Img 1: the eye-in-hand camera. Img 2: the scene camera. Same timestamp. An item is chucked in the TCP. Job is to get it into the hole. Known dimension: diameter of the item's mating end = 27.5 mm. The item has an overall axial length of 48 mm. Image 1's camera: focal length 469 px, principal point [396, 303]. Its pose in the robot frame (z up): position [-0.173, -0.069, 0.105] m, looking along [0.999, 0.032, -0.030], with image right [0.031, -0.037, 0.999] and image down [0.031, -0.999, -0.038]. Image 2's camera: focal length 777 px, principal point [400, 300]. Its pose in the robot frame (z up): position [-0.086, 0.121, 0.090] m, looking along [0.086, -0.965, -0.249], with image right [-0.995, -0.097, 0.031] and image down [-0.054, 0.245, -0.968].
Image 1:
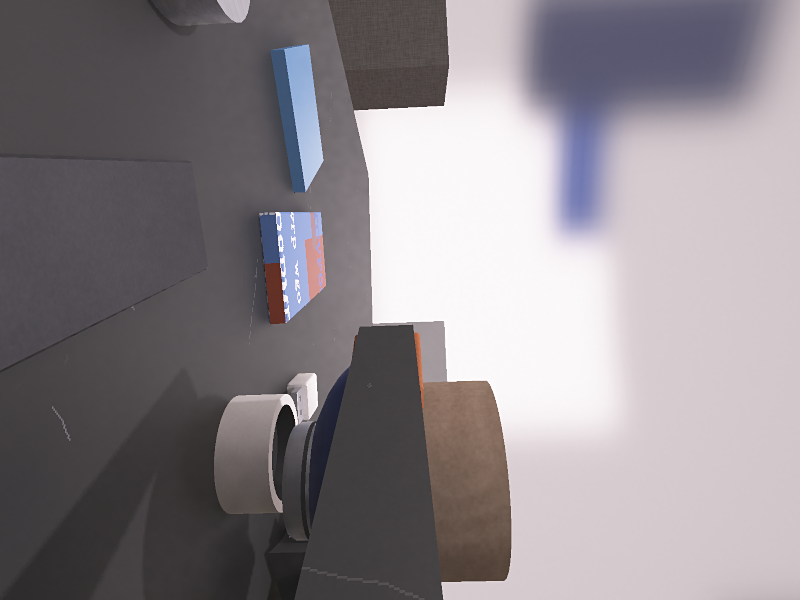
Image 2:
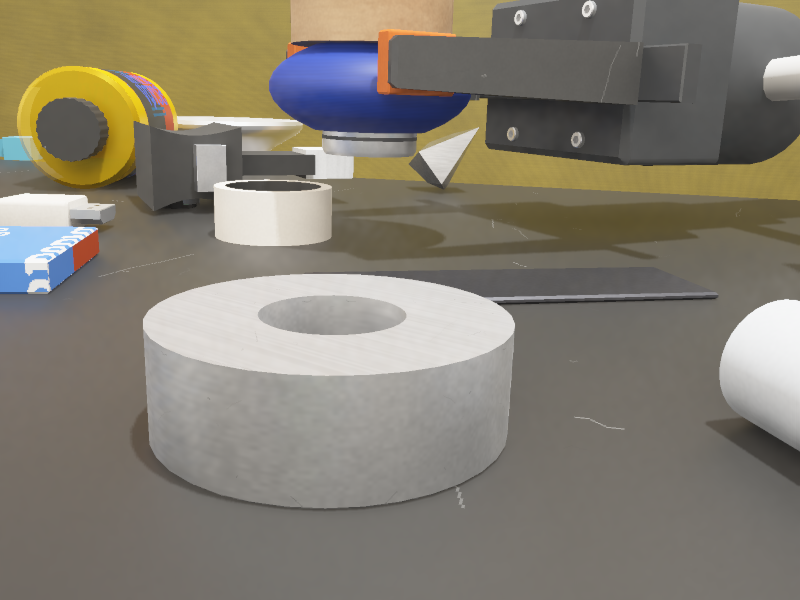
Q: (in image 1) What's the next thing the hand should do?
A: Shift the item 7.4 mm toward the top of the picture and 28.1 mm away from the viewer. Then push it straight in.
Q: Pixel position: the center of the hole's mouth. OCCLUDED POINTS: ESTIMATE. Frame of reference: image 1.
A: [285, 451]
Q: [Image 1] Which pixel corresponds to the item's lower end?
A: [296, 478]
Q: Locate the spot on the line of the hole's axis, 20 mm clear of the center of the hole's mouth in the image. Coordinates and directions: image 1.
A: [349, 449]
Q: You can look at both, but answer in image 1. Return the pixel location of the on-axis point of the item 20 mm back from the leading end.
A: [376, 476]
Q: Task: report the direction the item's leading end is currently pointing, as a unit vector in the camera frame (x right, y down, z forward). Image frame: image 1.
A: [-1.00, 0.04, 0.03]
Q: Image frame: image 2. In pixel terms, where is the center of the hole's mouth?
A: [273, 185]
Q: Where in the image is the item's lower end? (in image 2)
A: [369, 154]
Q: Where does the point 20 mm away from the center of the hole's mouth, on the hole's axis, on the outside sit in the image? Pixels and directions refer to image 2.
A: [272, 117]
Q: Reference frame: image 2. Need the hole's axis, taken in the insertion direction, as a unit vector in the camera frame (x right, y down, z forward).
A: [-0.03, 0.97, 0.25]
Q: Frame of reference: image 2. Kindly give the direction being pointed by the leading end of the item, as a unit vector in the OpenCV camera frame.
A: [-0.03, 0.97, 0.25]
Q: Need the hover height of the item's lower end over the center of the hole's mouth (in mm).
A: 10.6
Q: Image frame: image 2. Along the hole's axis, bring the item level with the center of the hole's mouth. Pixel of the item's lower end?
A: [368, 190]
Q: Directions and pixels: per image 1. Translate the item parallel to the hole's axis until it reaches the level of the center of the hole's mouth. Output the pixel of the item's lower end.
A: [254, 480]
